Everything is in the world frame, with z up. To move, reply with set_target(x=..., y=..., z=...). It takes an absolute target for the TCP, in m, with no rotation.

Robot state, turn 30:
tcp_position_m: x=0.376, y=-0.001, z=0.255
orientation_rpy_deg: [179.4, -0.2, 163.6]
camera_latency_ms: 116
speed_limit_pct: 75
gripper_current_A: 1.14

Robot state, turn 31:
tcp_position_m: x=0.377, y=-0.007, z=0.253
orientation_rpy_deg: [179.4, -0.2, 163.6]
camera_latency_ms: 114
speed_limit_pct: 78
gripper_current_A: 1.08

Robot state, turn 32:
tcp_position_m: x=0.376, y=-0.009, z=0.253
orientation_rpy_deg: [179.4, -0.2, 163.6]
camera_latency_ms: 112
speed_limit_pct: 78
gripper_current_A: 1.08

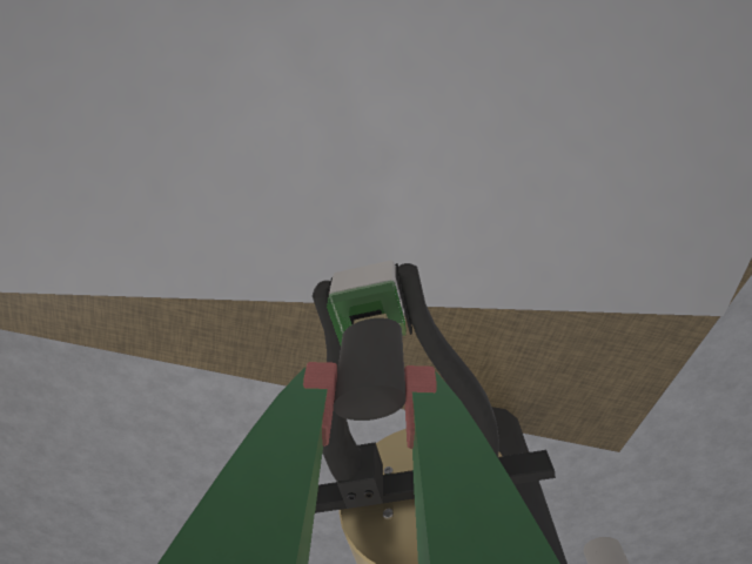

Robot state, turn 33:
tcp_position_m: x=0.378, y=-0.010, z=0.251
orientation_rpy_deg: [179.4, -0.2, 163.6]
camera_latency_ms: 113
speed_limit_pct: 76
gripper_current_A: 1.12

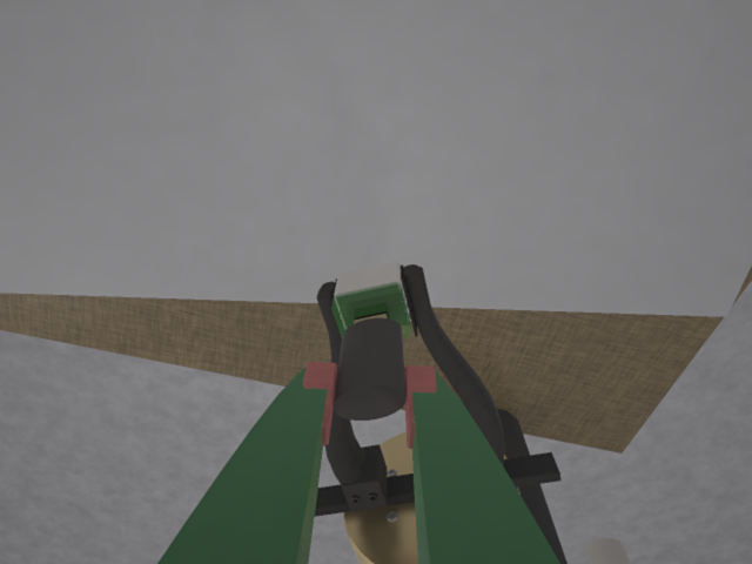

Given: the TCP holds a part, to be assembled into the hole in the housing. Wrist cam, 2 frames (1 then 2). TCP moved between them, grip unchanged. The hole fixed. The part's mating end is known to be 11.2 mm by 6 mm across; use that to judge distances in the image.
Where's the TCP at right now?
x=0.378, y=-0.010, z=0.251
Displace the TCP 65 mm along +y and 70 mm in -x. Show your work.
Now at x=0.378, y=-0.010, z=0.251
Move by x=-0.070, y=0.065, z=0.000
x: 0.378 - 0.070 = 0.308
y: -0.010 + 0.065 = 0.055
z: 0.251 + 0.000 = 0.251
So: set_target(x=0.308, y=0.055, z=0.251)
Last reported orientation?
[179.4, -0.2, 163.6]
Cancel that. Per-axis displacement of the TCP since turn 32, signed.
x=0.002, y=-0.001, z=-0.002
